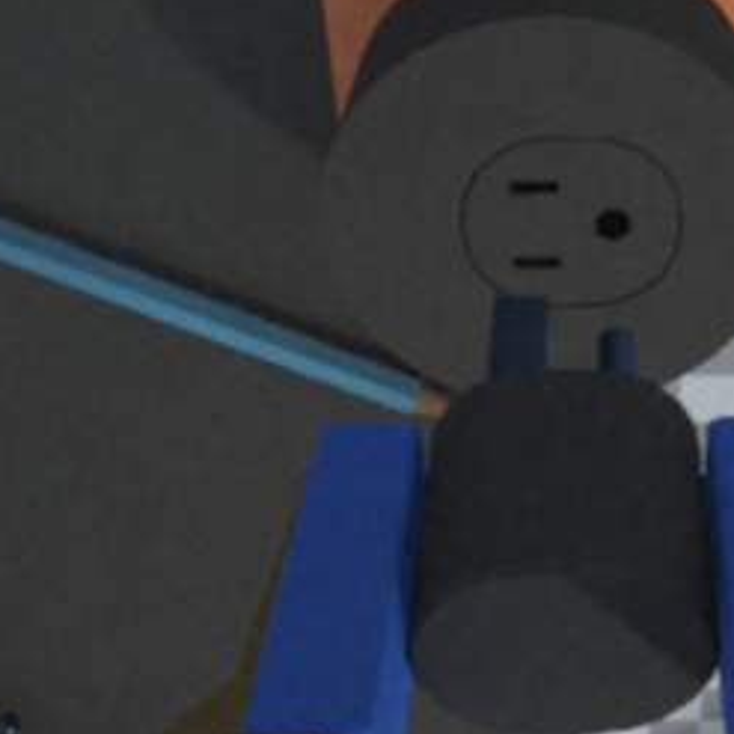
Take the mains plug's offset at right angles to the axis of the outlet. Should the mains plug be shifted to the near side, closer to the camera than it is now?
No
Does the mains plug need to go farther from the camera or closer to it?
Farther from the camera, by 5.1 mm.
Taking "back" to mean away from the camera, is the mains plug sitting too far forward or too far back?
too far forward
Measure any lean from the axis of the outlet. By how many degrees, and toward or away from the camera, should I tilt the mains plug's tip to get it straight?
1.6 degrees, away from the camera.
